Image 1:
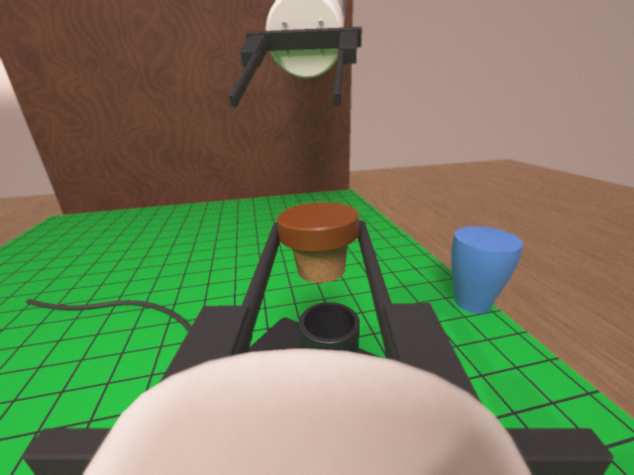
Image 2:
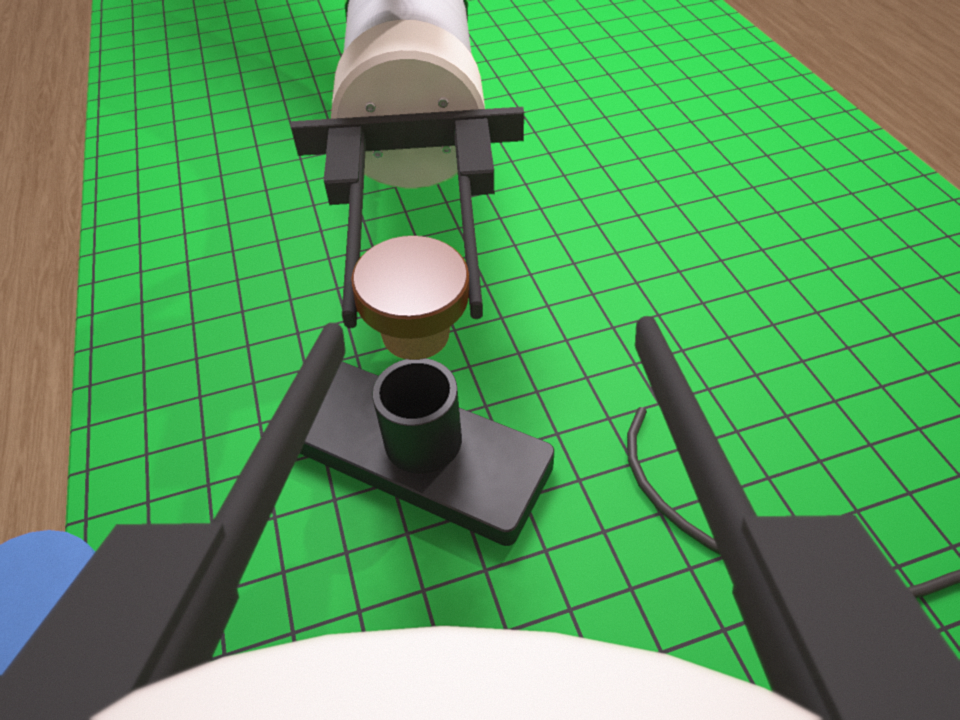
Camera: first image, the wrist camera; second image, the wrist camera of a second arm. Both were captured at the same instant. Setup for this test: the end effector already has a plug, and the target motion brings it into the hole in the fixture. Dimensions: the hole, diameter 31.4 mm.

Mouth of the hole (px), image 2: (414,390)
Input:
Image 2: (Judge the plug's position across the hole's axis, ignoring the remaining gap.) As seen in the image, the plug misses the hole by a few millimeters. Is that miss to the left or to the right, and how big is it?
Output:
To the right, 4.1 mm
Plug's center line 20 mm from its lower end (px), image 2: (412,299)
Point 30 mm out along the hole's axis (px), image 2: (407,345)
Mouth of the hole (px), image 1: (329,320)
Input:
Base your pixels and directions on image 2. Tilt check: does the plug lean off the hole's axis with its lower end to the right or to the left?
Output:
Left
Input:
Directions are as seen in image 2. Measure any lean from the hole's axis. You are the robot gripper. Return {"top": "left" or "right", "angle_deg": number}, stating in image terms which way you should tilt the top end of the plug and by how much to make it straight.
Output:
{"top": "left", "angle_deg": 2}
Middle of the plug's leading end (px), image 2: (415,334)
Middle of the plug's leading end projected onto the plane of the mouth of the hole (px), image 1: (322,320)
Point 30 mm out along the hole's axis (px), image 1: (328,279)
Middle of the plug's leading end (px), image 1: (321,270)
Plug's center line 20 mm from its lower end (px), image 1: (319,237)
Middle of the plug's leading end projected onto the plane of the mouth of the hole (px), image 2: (424,389)
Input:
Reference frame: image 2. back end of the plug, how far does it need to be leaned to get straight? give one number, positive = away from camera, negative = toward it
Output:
+2°
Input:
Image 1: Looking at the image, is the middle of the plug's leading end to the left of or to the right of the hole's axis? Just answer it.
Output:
Left
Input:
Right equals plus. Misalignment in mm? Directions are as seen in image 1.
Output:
-4.1 mm
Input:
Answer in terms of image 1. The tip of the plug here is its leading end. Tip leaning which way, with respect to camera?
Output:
Toward the camera.
